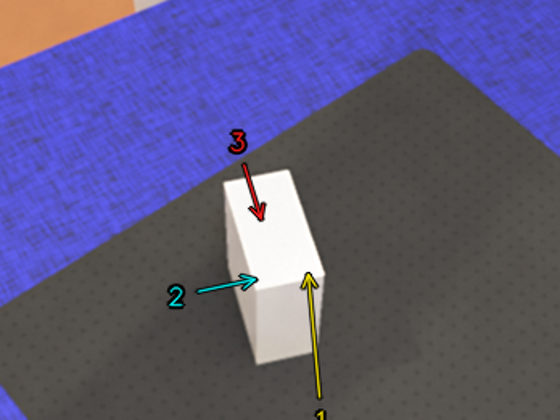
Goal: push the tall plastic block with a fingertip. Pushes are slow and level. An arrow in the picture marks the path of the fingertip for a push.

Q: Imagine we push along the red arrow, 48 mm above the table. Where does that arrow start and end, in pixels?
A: From [243, 164] to [261, 218]

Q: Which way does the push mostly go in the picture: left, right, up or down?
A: down

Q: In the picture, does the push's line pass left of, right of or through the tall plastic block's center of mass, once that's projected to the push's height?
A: Through it

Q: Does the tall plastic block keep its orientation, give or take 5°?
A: Yes
